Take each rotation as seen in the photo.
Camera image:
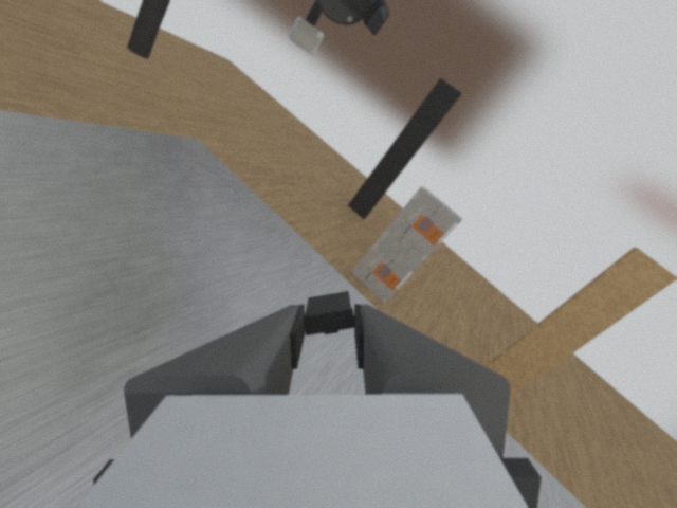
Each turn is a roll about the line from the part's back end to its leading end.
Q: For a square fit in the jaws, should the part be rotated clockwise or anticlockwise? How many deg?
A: clockwise, 9°
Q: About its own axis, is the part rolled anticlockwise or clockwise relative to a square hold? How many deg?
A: anticlockwise, 9°
